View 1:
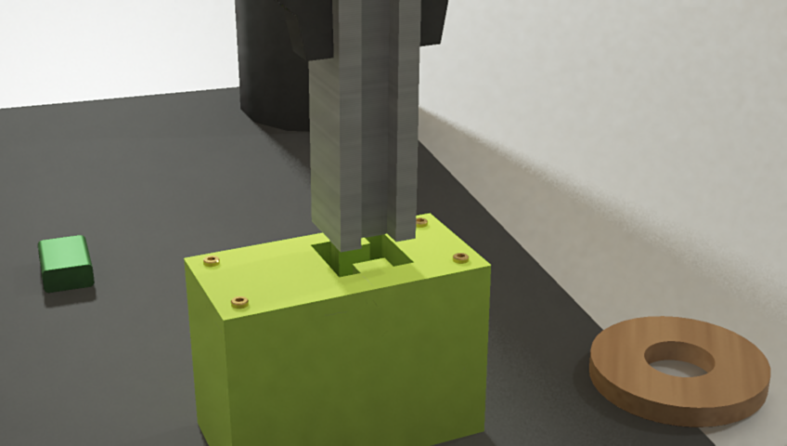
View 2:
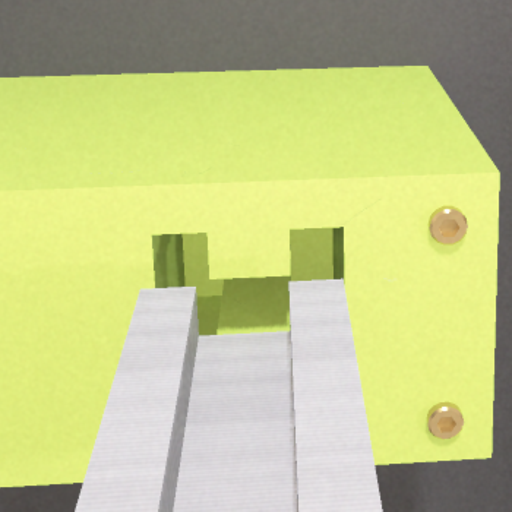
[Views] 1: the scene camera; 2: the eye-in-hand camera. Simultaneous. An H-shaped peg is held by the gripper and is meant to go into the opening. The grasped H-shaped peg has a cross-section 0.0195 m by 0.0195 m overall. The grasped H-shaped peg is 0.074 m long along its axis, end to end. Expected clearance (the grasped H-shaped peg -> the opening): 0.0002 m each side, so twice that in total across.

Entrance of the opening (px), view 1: (361, 253)
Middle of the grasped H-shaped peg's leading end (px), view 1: (362, 229)
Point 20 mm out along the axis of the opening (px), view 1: (360, 179)
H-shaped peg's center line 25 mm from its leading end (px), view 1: (363, 133)
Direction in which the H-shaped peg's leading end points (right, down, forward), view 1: [-0.01, 0.91, 0.41]
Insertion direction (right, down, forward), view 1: [0.00, 0.91, 0.41]
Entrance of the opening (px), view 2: (251, 317)
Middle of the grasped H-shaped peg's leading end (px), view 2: (246, 374)
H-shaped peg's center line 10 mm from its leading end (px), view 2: (243, 437)
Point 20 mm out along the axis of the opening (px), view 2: (244, 435)
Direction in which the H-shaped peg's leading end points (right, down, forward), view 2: [-0.09, -0.23, 0.97]
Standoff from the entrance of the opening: 7.4 mm
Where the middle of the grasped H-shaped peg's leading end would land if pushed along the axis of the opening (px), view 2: (249, 335)
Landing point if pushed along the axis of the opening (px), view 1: (363, 257)

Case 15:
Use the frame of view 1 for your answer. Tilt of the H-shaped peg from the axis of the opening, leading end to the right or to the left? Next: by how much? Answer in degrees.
0.6 degrees left

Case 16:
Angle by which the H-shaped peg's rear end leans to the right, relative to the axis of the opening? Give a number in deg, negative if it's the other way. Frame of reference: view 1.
0.6

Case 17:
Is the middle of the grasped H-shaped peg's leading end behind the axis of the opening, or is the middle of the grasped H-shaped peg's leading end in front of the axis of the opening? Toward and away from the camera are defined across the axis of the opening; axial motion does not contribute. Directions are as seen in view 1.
In front

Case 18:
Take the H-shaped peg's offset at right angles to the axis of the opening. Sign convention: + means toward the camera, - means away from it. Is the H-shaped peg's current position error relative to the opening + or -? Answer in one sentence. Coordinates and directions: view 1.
The error is +.

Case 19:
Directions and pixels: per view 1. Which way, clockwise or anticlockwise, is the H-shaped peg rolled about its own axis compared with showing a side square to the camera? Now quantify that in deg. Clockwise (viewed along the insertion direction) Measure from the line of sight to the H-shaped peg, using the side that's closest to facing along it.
22.8 degrees anticlockwise

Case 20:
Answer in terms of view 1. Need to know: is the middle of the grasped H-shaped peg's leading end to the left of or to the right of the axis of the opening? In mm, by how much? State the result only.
0.4 mm right
